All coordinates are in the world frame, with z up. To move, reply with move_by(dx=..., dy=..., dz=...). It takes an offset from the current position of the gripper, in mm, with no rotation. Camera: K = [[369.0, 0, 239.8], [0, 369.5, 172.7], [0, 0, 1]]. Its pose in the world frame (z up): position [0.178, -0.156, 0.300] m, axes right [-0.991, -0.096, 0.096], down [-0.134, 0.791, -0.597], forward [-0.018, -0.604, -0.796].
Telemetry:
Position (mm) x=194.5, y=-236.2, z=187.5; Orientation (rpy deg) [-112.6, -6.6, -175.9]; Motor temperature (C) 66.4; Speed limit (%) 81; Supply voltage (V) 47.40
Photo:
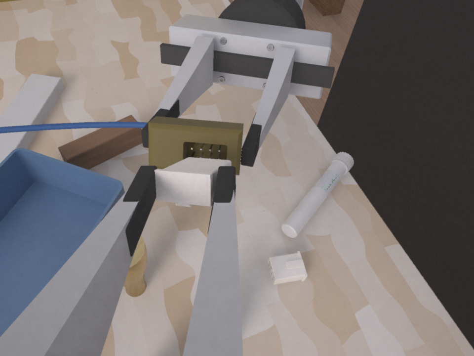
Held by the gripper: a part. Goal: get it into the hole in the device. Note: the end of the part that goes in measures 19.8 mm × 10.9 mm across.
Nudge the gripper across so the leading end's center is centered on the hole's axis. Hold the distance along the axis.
move_by(dx=3.8, dy=-1.0, dz=1.5)
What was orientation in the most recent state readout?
[-112.6, -6.6, -175.9]
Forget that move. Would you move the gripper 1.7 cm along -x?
move_by(dx=-17.0, dy=0.0, dz=0.0)
